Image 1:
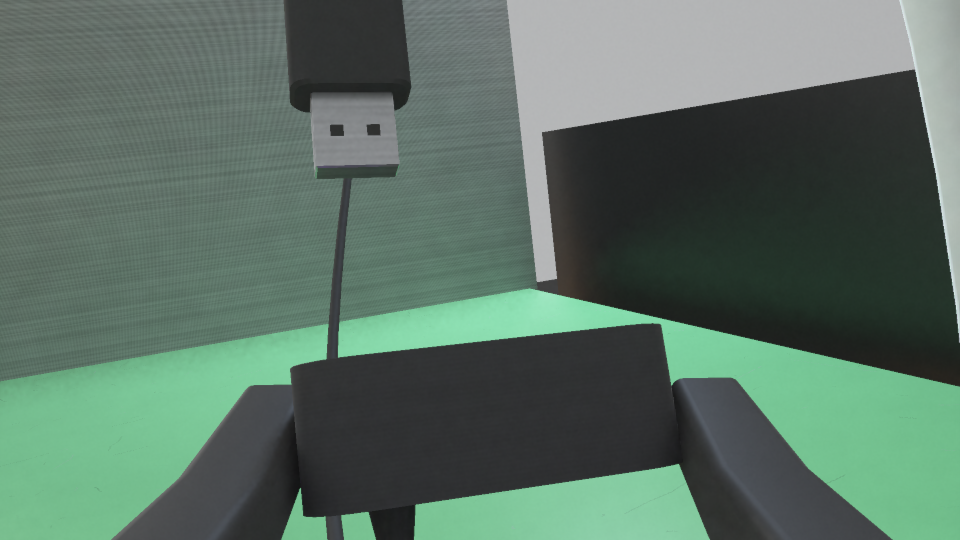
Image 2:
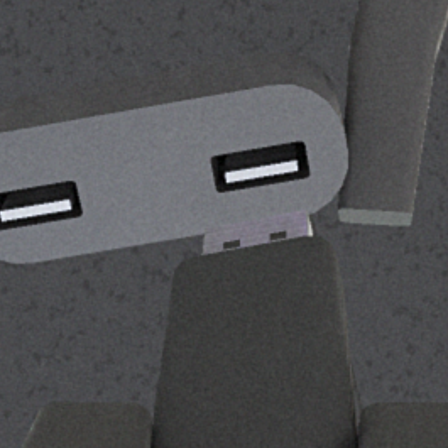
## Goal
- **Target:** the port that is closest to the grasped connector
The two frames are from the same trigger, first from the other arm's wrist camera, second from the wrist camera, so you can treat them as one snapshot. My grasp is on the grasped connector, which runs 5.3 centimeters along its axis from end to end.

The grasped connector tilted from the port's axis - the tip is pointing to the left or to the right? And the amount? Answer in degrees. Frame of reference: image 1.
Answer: Left, 1°
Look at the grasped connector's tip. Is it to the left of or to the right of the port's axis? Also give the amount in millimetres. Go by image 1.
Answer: Right, 0.2 mm
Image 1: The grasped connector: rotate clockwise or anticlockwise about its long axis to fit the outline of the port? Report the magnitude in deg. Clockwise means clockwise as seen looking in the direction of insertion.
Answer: Clockwise, 2°
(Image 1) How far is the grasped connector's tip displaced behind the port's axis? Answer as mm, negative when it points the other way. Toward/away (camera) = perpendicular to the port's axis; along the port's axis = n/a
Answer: -0.1
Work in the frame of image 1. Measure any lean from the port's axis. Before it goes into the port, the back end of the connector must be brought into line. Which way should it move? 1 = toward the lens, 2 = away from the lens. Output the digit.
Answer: 1
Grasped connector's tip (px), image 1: (357, 172)
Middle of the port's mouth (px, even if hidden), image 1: (376, 359)
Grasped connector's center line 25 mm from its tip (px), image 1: (344, 21)
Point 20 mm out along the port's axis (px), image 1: (361, 221)
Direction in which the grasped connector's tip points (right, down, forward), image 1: [0.12, 0.96, -0.27]
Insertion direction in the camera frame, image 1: [0.13, 0.98, -0.17]
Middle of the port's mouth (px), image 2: (260, 167)
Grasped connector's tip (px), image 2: (259, 235)
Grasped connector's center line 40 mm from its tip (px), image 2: (255, 428)
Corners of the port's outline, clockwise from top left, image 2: (209, 156), (304, 140), (311, 177), (216, 193)
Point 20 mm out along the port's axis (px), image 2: (261, 215)
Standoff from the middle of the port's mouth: 27.3 mm
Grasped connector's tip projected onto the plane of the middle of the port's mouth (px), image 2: (258, 166)
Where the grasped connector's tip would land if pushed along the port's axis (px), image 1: (377, 359)
